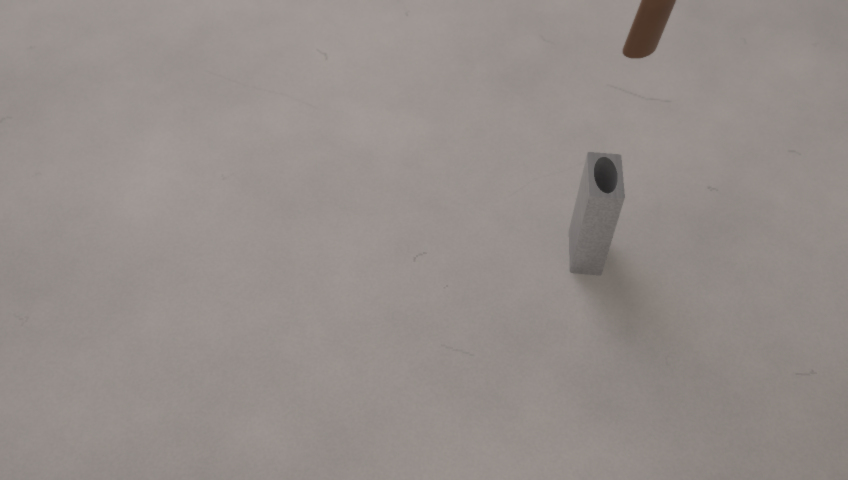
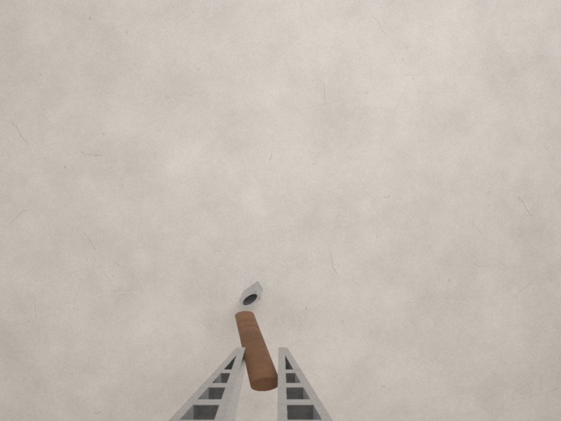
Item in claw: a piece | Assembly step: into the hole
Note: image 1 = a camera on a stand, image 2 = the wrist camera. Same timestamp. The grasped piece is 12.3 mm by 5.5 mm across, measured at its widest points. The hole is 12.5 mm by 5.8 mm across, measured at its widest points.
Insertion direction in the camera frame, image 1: [-0.03, 0.65, 0.76]
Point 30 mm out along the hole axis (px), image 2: (245, 311)
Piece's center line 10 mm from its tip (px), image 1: (657, 4)
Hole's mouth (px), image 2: (249, 299)
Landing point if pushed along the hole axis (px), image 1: (605, 174)
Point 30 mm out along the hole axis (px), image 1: (631, 77)
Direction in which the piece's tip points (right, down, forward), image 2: [-0.21, -0.04, 0.98]
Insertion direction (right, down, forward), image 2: [0.00, 0.00, 1.00]
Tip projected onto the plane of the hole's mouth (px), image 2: (249, 299)
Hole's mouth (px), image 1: (605, 174)

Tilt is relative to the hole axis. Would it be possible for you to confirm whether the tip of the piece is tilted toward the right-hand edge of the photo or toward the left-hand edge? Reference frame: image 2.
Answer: It is tilted toward the left-hand edge.

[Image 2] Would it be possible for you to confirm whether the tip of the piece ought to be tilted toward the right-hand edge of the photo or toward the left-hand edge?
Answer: It ought to be tilted toward the right-hand edge.
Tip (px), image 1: (639, 48)

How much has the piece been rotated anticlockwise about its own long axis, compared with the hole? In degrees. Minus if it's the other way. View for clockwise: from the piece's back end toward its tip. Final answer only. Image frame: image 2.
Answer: -35
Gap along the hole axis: 38 mm
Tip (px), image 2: (244, 315)
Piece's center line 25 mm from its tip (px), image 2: (249, 330)
